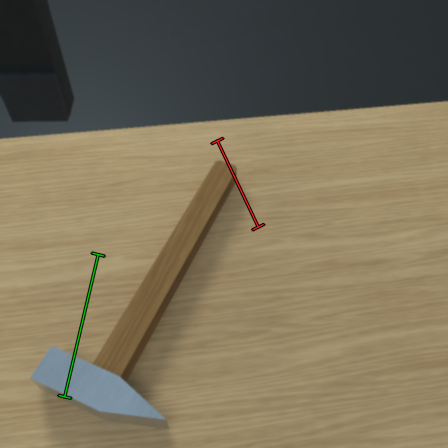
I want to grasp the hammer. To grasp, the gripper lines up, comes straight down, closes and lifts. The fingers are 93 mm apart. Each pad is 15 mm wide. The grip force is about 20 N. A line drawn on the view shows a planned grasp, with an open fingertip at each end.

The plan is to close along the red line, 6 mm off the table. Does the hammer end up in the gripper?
No
